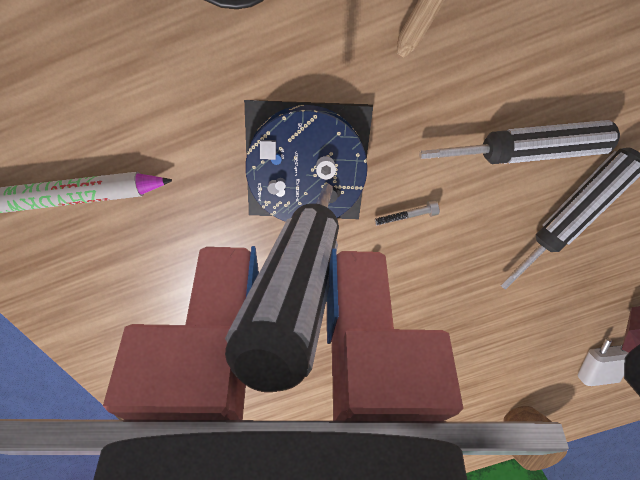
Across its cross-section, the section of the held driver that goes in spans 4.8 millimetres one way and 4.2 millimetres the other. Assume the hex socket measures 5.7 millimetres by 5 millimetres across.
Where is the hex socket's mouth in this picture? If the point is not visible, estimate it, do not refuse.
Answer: [326, 170]

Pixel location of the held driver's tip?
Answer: [327, 188]

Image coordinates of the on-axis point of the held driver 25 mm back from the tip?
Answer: [320, 209]

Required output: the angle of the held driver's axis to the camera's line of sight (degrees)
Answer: 20.4

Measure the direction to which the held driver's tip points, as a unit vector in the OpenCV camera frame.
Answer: [0.14, -0.45, 0.88]

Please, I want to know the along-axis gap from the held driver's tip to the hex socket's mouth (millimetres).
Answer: 23.5

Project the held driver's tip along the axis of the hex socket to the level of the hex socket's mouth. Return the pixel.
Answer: [325, 169]

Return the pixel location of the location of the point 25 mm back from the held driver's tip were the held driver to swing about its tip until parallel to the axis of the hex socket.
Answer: [331, 214]

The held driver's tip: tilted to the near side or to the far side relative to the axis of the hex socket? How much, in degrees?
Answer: 5.9 degrees to the far side

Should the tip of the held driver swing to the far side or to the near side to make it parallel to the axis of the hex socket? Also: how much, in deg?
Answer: 5.9 degrees to the near side
